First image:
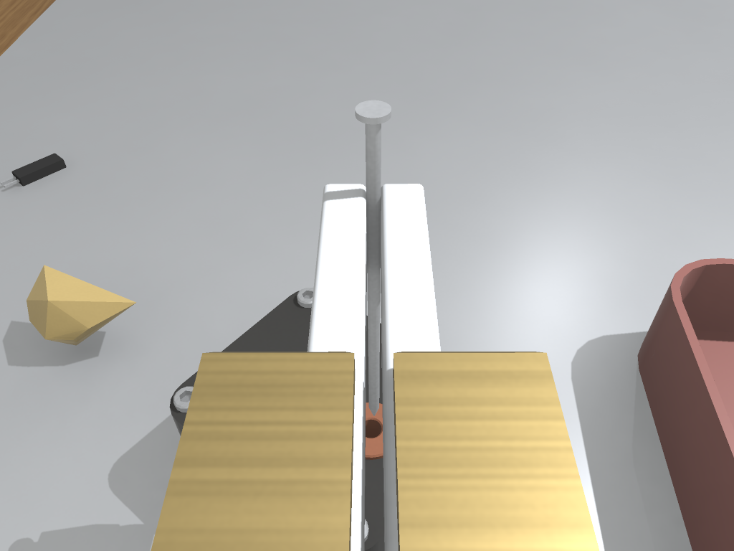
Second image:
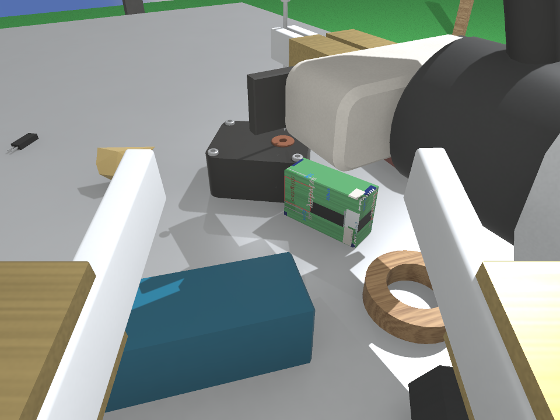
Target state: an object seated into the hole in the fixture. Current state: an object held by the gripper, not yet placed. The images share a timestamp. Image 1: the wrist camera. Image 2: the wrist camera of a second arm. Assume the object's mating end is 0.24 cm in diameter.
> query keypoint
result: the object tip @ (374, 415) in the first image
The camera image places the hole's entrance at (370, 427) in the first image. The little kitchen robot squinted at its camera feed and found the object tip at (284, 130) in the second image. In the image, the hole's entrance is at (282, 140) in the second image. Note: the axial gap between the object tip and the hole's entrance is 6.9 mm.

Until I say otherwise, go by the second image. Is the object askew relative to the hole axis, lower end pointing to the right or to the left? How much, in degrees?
0 degrees

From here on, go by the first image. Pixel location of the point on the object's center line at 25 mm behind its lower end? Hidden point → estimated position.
(373, 345)

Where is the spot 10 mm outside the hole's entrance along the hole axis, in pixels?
(370, 403)

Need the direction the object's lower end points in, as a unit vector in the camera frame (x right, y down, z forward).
[0.01, 0.72, 0.69]

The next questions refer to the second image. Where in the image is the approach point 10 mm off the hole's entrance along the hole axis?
(282, 126)

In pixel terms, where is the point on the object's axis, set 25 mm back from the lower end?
(284, 93)

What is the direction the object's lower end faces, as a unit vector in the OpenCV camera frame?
[0.00, 0.80, 0.59]

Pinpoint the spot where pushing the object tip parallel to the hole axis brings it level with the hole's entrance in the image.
(284, 140)

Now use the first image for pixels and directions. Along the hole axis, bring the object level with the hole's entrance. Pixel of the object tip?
(374, 431)

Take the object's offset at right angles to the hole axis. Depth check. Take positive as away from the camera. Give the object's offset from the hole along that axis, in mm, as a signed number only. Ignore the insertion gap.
-1.1

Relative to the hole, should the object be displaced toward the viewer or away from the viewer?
Away from the viewer
